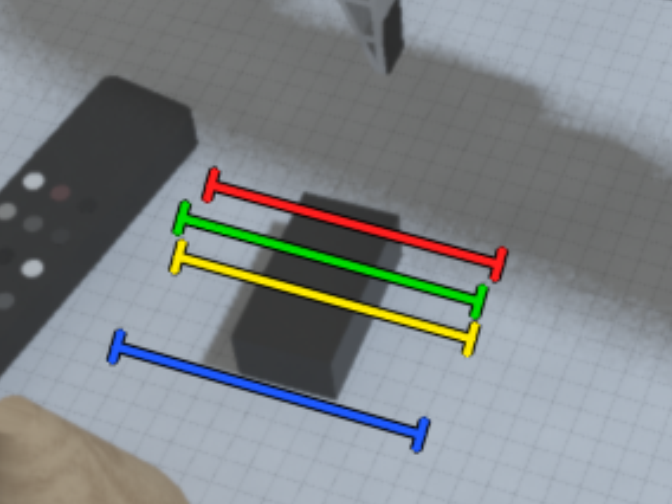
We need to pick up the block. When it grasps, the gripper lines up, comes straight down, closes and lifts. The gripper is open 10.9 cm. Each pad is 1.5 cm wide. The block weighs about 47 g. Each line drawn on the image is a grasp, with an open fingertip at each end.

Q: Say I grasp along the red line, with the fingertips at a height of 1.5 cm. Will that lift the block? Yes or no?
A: Yes
